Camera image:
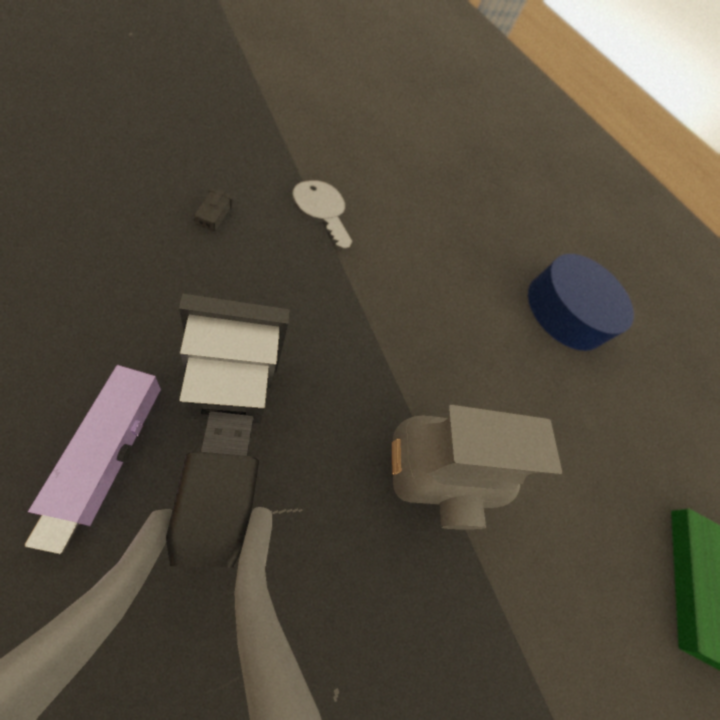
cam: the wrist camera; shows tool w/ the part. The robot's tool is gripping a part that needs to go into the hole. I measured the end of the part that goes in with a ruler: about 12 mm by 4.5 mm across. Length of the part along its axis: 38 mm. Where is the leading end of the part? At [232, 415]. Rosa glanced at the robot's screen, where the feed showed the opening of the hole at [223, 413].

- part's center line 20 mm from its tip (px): [217, 487]
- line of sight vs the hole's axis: 71°
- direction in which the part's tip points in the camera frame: [0.02, -0.87, 0.48]
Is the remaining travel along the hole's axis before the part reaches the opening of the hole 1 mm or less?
yes
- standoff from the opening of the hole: 0.7 mm
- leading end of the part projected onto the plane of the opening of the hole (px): [232, 413]
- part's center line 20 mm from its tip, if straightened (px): [221, 488]
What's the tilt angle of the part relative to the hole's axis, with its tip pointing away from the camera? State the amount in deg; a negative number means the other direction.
+1
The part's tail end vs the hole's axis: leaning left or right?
left
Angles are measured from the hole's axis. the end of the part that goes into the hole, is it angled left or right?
right
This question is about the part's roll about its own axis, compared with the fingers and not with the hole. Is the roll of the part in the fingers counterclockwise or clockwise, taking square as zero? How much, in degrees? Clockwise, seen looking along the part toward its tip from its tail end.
9° clockwise
